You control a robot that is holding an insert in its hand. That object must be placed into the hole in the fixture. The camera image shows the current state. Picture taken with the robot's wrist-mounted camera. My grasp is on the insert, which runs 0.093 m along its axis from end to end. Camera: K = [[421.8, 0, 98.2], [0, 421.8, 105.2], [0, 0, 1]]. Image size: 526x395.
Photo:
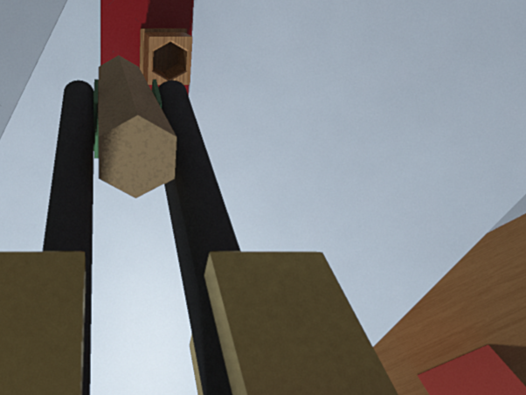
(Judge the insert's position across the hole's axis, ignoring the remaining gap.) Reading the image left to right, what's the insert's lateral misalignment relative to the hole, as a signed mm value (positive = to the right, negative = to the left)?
-30.0 mm

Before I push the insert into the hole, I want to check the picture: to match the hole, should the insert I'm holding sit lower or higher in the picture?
higher

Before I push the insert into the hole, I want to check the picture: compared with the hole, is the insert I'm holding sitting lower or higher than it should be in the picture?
lower
